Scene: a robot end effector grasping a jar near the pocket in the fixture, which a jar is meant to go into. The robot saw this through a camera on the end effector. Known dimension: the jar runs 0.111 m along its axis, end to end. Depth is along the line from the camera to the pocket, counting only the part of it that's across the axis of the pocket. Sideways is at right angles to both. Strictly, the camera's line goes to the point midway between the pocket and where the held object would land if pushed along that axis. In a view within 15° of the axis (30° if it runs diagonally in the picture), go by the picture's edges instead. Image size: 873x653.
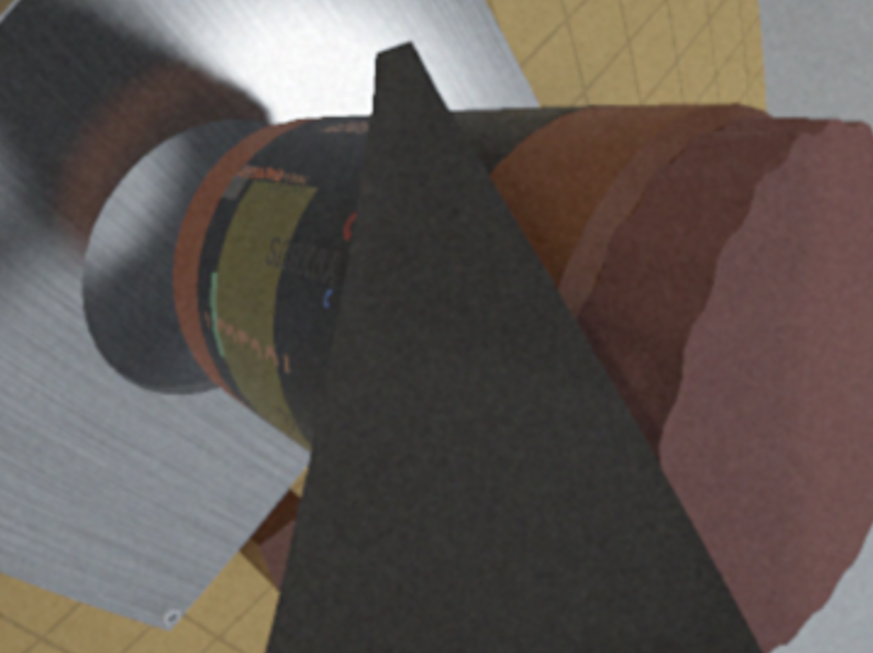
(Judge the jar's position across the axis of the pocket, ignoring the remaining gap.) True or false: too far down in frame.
False
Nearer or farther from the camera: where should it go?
nearer
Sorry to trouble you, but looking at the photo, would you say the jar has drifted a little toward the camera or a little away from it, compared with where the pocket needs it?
away
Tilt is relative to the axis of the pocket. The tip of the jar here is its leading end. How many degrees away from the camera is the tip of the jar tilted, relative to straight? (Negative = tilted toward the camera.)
17.4°
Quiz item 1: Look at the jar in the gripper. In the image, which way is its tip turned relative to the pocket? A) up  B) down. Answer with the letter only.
B
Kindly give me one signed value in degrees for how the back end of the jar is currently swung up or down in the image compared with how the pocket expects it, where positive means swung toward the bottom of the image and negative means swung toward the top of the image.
-6.2°
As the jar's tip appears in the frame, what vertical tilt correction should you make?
Tip tilted up
